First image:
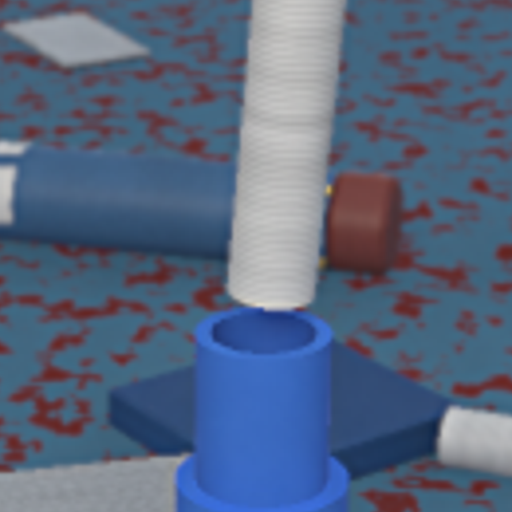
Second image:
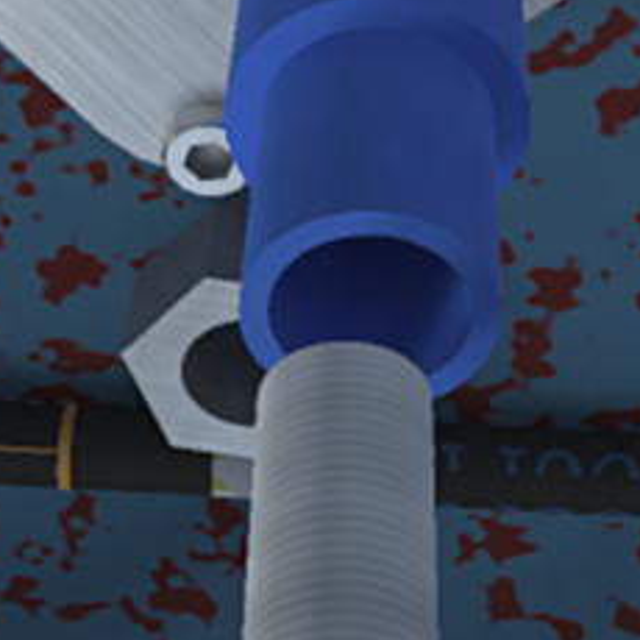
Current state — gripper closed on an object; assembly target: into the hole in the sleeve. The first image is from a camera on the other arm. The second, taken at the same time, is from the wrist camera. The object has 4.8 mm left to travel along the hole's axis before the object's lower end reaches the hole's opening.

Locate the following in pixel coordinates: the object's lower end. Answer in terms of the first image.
(270, 291)
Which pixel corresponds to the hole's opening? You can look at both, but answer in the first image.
(263, 332)
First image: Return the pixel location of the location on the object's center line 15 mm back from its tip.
(285, 138)
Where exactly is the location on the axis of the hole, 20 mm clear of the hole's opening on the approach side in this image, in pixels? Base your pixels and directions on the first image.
(266, 130)
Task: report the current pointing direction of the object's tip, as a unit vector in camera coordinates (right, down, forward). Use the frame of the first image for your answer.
[-0.04, 0.89, 0.45]
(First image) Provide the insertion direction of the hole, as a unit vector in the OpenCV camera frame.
[0.03, 0.90, 0.44]
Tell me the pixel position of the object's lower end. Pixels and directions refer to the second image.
(345, 401)
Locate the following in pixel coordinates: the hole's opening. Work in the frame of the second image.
(370, 313)
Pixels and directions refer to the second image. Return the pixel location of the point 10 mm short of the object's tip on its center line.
(341, 579)
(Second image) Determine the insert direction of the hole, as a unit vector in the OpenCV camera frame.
[-0.01, -0.54, 0.84]
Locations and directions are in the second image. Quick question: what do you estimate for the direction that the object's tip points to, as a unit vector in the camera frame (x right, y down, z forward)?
[-0.02, -0.60, 0.80]
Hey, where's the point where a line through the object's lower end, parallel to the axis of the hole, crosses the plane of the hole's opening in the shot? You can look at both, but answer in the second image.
(348, 331)
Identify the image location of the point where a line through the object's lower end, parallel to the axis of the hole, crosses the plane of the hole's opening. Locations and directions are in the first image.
(270, 338)
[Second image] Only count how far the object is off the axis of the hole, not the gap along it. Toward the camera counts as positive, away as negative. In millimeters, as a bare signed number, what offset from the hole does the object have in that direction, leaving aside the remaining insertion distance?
-1.2
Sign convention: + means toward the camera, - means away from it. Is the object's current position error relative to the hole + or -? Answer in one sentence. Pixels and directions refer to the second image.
The error is -.
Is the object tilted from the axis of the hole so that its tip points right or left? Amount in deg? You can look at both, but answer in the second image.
1.3° left
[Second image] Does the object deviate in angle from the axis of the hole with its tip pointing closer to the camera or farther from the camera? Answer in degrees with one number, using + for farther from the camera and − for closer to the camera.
-4.2
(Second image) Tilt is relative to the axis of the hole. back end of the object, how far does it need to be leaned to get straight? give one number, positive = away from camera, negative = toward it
-4.2°
